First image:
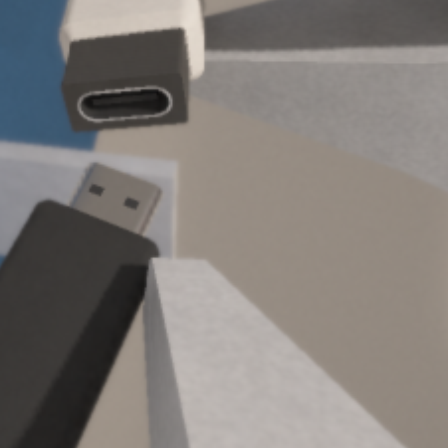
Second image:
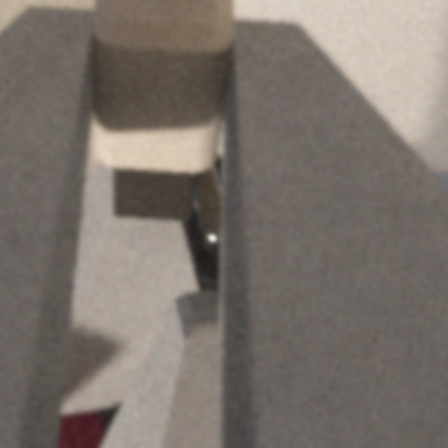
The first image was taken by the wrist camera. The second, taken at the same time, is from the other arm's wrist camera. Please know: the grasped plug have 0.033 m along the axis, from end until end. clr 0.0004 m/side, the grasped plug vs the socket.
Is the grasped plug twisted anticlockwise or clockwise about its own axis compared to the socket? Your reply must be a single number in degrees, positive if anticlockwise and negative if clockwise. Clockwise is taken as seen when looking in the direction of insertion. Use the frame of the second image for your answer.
-17
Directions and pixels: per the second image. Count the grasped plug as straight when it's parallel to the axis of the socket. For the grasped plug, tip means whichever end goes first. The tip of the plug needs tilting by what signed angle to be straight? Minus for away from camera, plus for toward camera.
-19°
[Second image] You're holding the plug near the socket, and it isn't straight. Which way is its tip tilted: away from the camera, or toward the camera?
toward
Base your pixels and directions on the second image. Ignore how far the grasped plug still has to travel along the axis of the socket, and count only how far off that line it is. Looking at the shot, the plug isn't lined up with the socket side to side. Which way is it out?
Right
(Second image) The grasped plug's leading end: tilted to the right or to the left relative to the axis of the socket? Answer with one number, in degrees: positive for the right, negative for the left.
-4
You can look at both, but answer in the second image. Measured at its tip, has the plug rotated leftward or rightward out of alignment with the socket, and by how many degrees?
Leftward, 4°
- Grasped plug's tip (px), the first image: (125, 179)
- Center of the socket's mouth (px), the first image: (124, 104)
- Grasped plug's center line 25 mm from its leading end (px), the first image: (12, 398)
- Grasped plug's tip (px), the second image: (209, 194)
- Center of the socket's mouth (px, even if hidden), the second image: (155, 156)
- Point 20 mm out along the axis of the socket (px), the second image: (148, 272)
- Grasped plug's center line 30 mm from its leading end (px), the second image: (213, 260)
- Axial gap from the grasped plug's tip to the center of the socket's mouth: 5.8 mm
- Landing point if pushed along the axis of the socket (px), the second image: (213, 157)
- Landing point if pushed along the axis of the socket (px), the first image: (129, 141)
